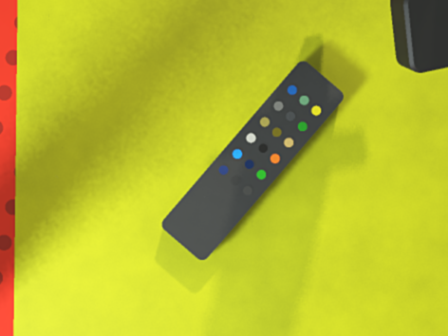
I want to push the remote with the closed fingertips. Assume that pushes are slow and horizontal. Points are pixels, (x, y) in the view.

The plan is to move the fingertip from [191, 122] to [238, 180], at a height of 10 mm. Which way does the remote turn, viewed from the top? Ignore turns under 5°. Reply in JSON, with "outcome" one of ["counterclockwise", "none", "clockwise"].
{"outcome": "counterclockwise"}
